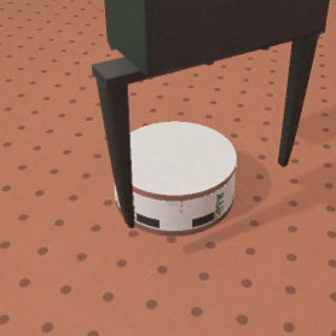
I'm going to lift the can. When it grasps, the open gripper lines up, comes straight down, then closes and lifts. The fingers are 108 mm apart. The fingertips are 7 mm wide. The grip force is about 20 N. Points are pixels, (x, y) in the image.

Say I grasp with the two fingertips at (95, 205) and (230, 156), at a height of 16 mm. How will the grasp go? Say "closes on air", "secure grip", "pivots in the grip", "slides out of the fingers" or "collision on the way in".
secure grip
